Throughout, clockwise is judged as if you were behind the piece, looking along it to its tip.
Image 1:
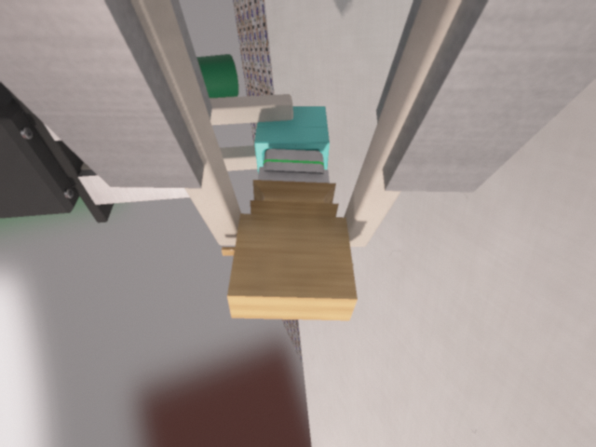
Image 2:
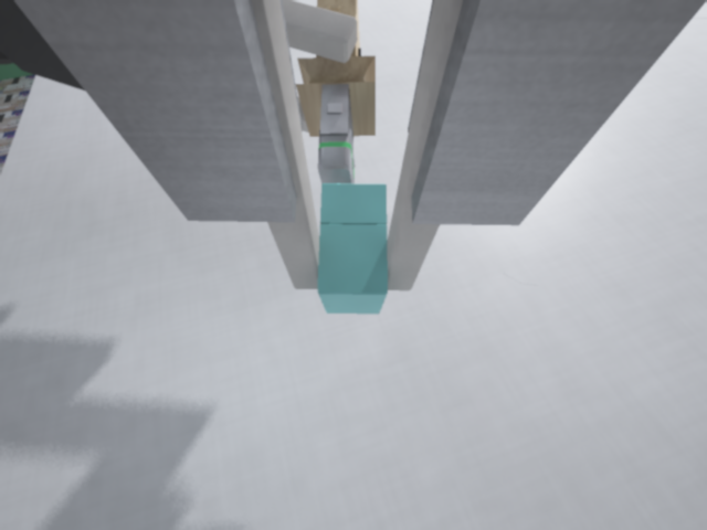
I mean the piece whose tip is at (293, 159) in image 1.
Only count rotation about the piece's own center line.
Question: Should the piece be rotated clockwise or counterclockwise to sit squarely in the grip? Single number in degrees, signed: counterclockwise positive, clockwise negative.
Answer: +2
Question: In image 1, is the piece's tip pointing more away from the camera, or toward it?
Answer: Away
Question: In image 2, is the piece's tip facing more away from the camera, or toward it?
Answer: Toward
